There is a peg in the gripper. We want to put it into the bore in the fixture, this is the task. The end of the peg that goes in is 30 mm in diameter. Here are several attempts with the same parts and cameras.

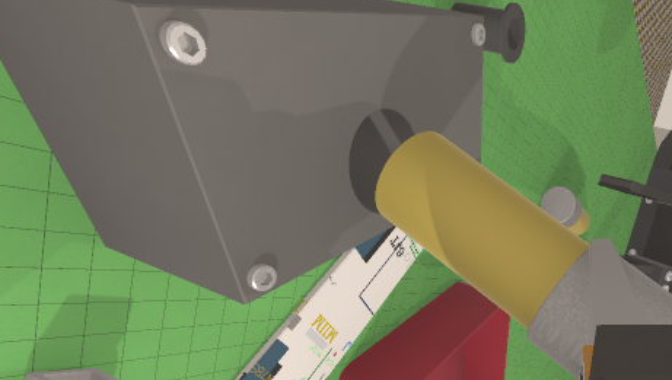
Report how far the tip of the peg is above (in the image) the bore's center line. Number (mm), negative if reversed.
-1.8
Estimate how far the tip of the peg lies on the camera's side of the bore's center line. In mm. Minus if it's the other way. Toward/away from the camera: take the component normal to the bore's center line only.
2.0
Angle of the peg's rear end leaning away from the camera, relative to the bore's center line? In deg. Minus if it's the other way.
2
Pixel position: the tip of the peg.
(414, 177)
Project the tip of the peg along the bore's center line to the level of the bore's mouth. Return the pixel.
(381, 168)

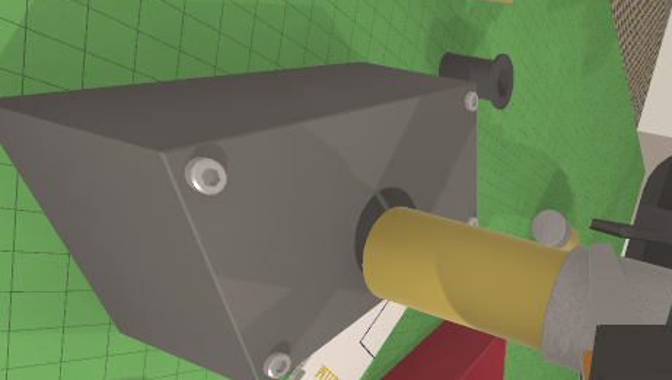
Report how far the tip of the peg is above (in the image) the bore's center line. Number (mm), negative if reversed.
-4.7
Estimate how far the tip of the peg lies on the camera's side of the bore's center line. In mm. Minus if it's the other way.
1.5
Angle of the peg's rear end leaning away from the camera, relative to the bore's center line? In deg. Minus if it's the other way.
0
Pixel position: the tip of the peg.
(395, 253)
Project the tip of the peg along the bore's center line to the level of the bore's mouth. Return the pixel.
(382, 249)

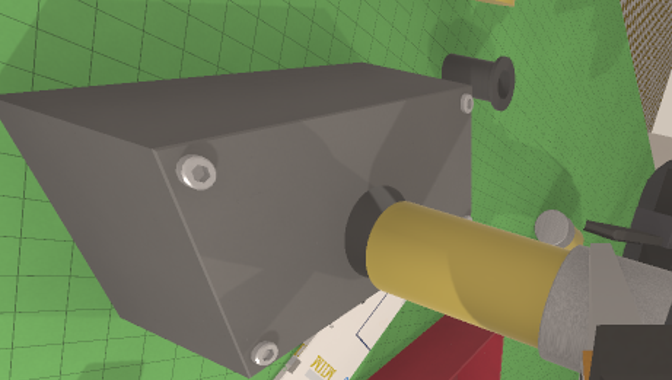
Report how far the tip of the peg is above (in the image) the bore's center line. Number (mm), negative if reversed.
-2.7
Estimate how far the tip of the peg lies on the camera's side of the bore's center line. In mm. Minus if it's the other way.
3.4
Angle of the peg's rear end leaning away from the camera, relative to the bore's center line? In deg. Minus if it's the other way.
0
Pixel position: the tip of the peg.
(399, 247)
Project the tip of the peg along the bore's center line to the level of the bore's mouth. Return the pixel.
(371, 238)

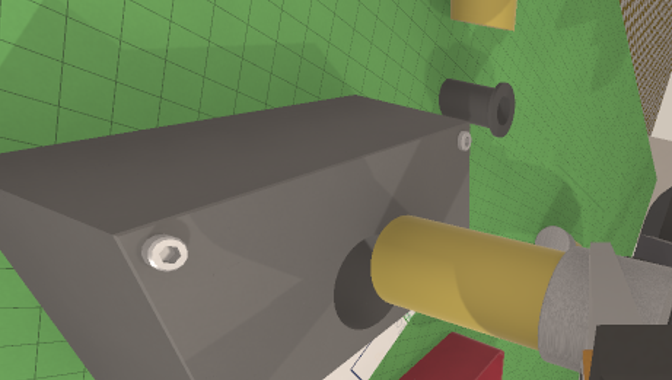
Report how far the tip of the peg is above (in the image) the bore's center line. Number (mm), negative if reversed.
10.4
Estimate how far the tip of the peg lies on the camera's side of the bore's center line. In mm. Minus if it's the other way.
-7.2
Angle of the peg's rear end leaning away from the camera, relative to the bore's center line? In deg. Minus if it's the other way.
-4
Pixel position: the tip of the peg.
(404, 260)
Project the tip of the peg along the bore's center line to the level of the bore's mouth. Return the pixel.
(396, 258)

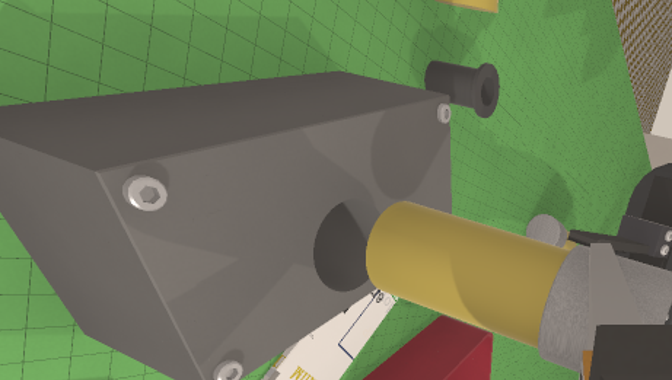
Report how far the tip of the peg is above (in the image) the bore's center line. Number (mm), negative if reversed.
4.5
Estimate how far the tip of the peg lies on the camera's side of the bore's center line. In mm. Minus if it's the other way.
-0.8
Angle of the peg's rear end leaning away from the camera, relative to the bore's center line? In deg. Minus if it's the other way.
0
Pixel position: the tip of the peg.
(399, 247)
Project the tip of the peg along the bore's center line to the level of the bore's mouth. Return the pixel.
(358, 234)

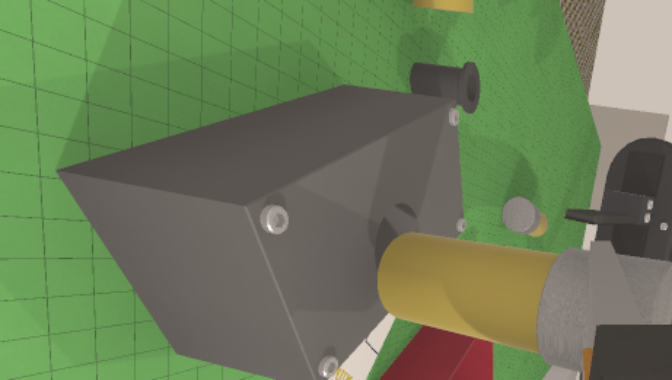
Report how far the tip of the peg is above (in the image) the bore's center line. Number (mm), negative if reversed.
-9.8
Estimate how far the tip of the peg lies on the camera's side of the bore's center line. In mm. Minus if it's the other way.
11.5
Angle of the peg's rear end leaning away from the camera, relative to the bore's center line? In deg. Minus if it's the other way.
-14
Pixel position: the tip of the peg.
(410, 276)
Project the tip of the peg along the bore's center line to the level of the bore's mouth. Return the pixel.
(378, 269)

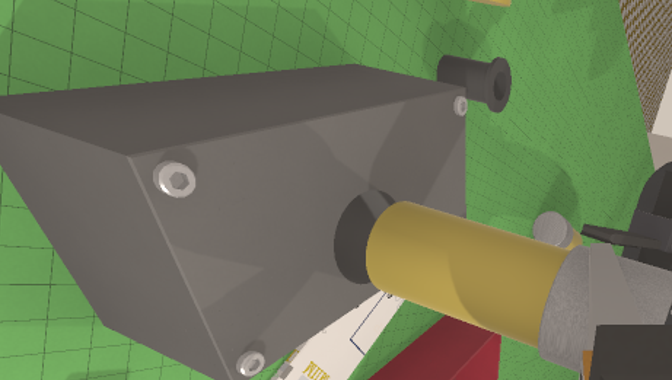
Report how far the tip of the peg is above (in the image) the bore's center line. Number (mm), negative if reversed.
0.0
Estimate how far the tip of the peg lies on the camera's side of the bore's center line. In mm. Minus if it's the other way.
0.0
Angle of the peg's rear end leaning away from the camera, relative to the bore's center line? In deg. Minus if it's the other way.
0
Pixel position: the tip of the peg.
(399, 247)
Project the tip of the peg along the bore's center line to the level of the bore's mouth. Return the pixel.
(371, 238)
